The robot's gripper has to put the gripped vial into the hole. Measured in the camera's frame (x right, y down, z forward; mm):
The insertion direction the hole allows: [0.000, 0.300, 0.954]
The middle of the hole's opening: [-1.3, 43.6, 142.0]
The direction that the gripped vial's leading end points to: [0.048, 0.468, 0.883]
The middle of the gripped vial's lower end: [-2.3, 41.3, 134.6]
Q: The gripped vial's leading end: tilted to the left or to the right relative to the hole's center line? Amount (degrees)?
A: right, 3°
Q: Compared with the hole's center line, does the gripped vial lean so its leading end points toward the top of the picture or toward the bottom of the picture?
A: down
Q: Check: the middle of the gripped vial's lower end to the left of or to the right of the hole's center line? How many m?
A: left, 0.0010 m
